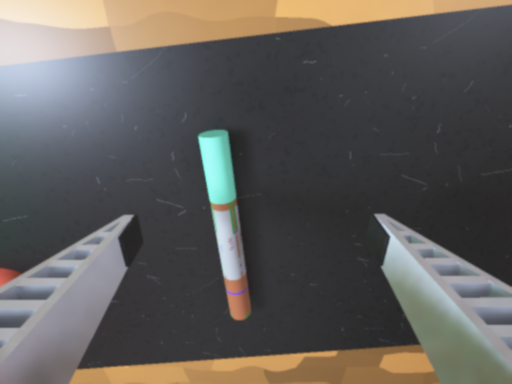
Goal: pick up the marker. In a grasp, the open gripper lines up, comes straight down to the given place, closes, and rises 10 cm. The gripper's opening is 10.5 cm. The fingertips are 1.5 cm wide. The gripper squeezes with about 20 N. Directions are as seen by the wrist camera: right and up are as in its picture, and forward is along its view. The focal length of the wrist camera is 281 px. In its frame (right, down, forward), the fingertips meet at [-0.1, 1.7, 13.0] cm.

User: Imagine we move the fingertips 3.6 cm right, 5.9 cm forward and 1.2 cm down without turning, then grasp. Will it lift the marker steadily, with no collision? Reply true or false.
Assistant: false

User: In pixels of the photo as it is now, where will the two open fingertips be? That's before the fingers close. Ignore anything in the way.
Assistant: [230, 235] and [386, 234]

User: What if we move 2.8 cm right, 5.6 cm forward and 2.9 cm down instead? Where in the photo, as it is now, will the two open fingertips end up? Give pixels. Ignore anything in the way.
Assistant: [218, 261] and [376, 260]

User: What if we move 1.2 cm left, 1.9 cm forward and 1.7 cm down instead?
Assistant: [133, 257] and [330, 256]
